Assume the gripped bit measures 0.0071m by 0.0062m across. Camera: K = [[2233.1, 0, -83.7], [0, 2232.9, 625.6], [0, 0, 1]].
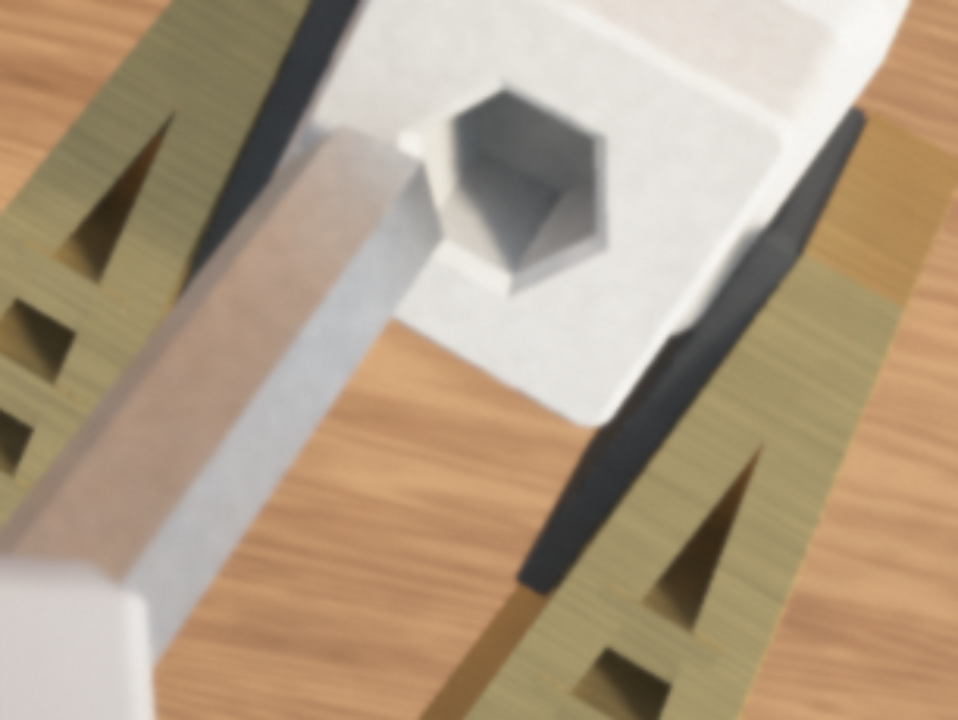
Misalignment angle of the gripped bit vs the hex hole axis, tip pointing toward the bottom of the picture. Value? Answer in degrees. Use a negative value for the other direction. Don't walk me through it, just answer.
-9

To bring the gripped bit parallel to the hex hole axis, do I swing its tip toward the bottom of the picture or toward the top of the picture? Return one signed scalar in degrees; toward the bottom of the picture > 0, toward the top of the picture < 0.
9

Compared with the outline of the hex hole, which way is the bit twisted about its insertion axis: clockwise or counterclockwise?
It's twisted counterclockwise.

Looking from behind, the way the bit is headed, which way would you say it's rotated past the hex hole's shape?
Counterclockwise.

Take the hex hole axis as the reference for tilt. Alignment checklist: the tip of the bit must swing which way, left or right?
left

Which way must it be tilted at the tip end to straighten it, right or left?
left

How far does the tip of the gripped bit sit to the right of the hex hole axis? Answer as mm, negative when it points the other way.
-5.0
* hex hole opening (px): (502,190)
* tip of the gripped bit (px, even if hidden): (367,195)
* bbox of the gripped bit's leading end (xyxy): [300, 132, 435, 256]
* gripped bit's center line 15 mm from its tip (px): (202,421)
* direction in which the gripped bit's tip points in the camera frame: [0.51, -0.66, 0.56]
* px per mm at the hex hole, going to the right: 25.5
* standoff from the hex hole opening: 1.4 mm
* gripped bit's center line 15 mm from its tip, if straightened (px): (228,372)
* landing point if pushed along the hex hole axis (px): (378,181)
